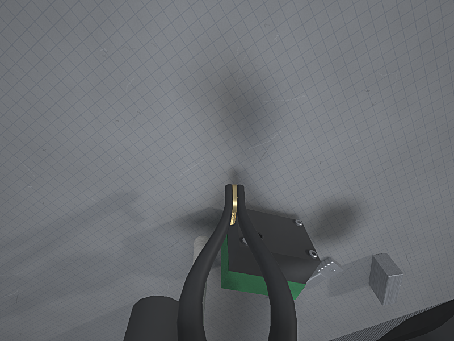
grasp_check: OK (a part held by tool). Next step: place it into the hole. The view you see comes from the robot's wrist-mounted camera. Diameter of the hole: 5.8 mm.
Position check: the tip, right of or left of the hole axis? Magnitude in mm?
22.6 mm left

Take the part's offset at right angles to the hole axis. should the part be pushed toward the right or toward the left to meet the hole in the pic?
toward the right

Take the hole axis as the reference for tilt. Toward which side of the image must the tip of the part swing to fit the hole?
Left

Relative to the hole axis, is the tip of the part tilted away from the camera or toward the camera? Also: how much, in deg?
21° away
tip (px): (231, 222)
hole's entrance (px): (258, 235)
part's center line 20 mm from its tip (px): (233, 206)
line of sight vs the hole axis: 51°
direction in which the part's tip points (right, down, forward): [-0.04, 0.70, 0.71]
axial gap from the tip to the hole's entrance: 5.5 mm
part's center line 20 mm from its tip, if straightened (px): (239, 201)
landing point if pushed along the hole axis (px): (229, 227)
